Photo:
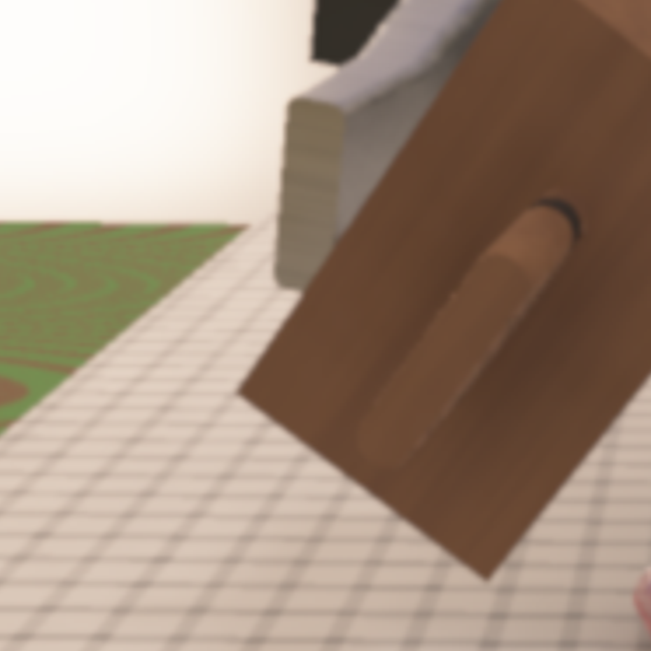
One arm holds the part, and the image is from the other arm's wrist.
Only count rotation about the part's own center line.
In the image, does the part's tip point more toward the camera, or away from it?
Toward

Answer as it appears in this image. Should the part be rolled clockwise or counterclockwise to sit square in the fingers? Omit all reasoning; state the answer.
Counterclockwise

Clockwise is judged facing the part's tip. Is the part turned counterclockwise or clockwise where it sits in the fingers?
Clockwise

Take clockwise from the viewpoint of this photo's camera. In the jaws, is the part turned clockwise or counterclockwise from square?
Clockwise
